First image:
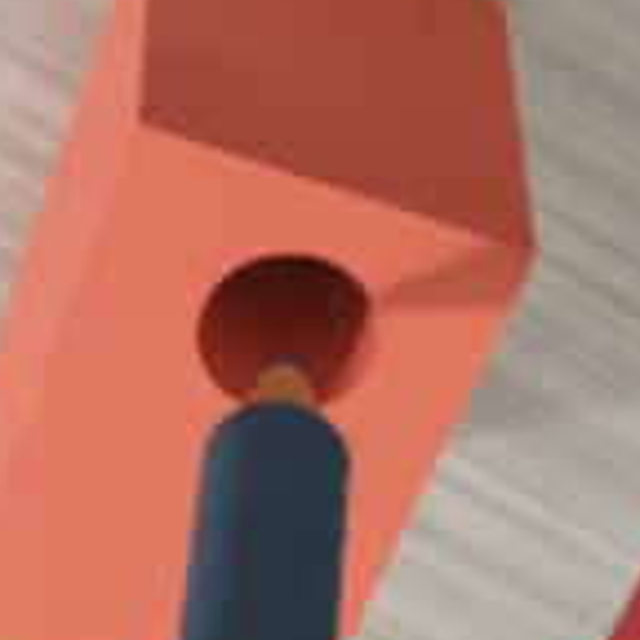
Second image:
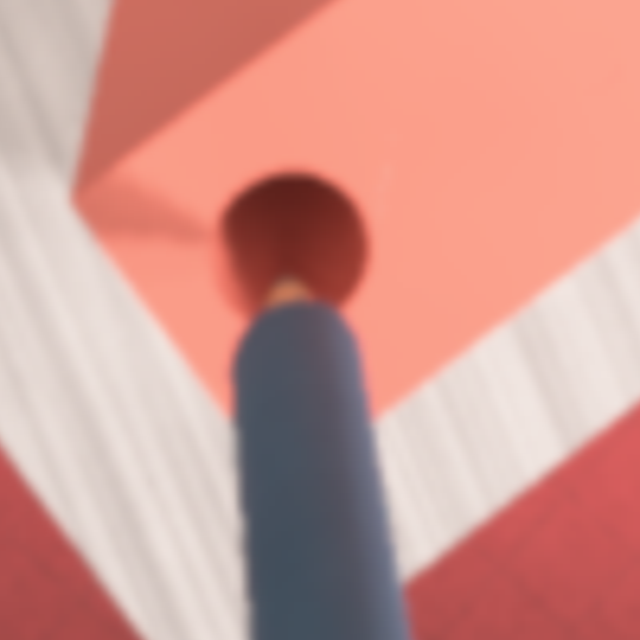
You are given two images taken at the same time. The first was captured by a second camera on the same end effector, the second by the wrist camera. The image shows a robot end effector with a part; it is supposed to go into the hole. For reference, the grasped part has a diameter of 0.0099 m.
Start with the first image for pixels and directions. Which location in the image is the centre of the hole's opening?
[287, 335]

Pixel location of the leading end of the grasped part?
[286, 357]

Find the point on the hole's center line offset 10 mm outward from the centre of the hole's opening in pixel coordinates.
[288, 409]

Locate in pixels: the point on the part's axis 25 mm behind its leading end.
[263, 581]

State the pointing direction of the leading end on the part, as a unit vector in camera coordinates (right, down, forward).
[0.11, -0.71, 0.69]

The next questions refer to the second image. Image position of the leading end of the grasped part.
[286, 283]

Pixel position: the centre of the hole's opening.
[290, 250]

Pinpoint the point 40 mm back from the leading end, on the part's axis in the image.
[324, 600]

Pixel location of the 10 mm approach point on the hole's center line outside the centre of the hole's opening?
[286, 319]

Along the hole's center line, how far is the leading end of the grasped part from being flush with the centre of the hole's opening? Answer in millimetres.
4 mm

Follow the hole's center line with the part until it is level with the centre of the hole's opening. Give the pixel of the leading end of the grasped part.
[287, 256]

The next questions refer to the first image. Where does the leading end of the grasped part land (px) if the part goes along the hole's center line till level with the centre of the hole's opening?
[286, 329]

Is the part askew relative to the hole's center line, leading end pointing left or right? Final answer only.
Right

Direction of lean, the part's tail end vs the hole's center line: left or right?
Left

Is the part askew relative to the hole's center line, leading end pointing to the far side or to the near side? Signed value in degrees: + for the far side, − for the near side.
-3.8

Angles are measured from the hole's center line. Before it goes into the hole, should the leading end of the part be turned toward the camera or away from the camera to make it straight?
away

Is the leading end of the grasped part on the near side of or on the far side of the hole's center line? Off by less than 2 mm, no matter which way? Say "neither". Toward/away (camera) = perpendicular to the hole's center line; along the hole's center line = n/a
neither

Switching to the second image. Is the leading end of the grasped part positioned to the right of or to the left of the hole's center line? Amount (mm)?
0 mm
